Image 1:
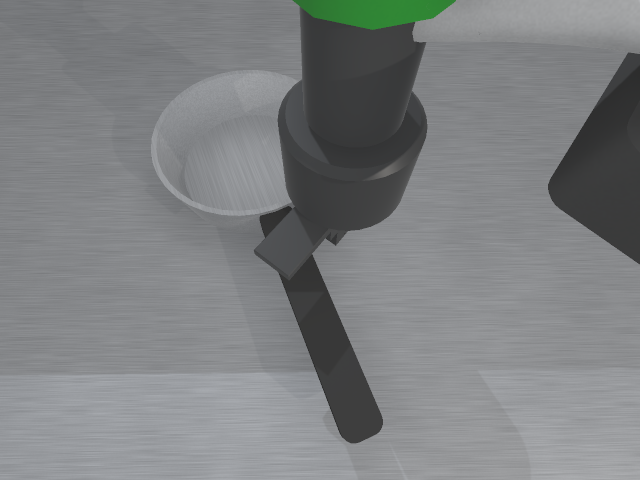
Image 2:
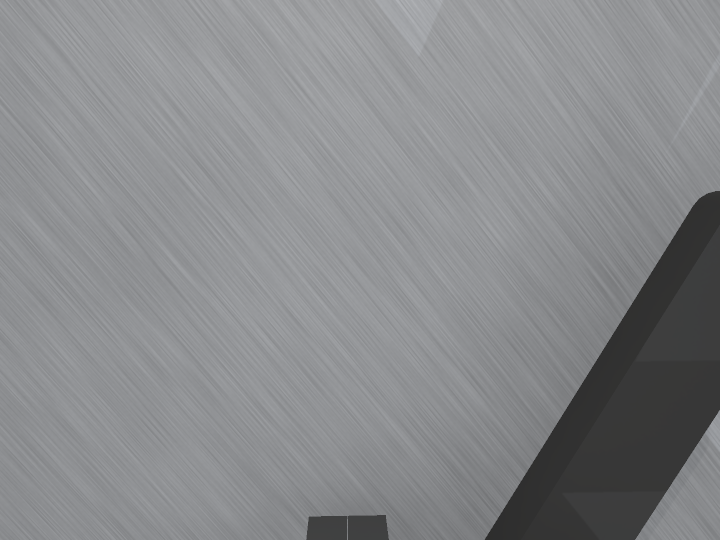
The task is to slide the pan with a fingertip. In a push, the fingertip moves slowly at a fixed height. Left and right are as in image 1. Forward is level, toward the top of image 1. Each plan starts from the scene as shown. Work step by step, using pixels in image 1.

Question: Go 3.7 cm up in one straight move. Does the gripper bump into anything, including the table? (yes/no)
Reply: Path of the gripper's tip: [338, 231] to [341, 204]
Height above the table: 1.0 cm to 4.7 cm
Nothing is in the way.
Answer: no

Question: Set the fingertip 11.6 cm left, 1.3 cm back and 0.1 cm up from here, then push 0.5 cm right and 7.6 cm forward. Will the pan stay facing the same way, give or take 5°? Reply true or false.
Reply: Center of mass: [255, 171]
Path: [164, 247] to [188, 155]
Looking along the push, its line passes 5.3 cm left of the center of mass.
Pushing on the left turns it clockwise.
Answer: false

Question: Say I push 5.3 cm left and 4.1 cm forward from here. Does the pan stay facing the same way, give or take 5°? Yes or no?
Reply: Center of mass: [255, 171]
Path: [338, 231] to [265, 180]
The line of the push goes through the center of mass.
That leaves almost no lever to turn it.
Answer: Yes

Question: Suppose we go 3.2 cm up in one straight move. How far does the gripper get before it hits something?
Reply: Path of the gripper's tip: [338, 231] to [341, 208]
Height above the table: 1.0 cm to 4.2 cm
Nothing is in the way.
Answer: All the way

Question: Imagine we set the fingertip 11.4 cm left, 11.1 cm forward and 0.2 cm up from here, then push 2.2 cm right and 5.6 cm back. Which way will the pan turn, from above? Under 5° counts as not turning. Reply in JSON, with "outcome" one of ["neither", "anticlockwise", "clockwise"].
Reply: Center of mass: [255, 171]
Path: [193, 105] to [212, 163]
Looking along the push, its line passes 2.8 cm right of the center of mass.
Pushing on the right turns it counterclockwise.
Answer: {"outcome": "anticlockwise"}

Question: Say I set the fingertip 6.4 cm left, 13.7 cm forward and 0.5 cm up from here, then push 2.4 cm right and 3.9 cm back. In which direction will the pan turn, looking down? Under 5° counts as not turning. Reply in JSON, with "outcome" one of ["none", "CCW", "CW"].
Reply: Center of mass: [255, 171]
Path: [257, 80] to [284, 116]
Looking along the push, its line passes 4.4 cm left of the center of mass.
Pushing on the left turns it clockwise.
Answer: {"outcome": "CW"}

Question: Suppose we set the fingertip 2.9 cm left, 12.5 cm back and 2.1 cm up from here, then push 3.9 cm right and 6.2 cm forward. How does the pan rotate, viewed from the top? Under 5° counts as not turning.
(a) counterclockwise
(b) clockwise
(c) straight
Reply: Center of mass: [255, 171]
Path: [286, 438] to [359, 314]
Looking along the push, its line passes 11.6 cm right of the center of mass.
Pushing on the right turns it counterclockwise.
Answer: a
